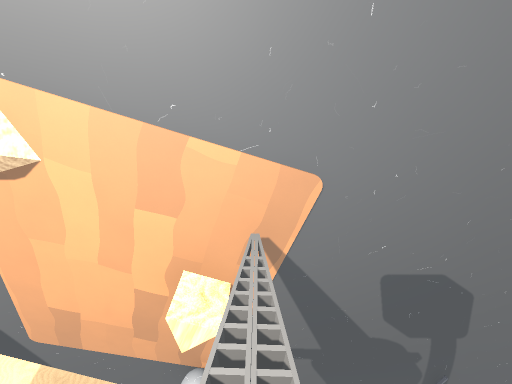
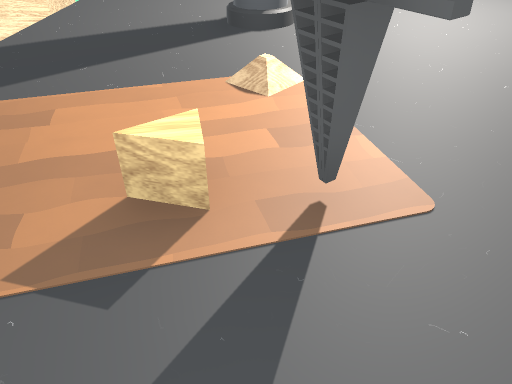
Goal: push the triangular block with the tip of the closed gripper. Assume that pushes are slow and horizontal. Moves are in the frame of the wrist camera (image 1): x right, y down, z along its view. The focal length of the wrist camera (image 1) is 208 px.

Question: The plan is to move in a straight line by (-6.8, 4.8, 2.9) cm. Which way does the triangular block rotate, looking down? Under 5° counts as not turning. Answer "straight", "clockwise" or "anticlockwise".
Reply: anticlockwise
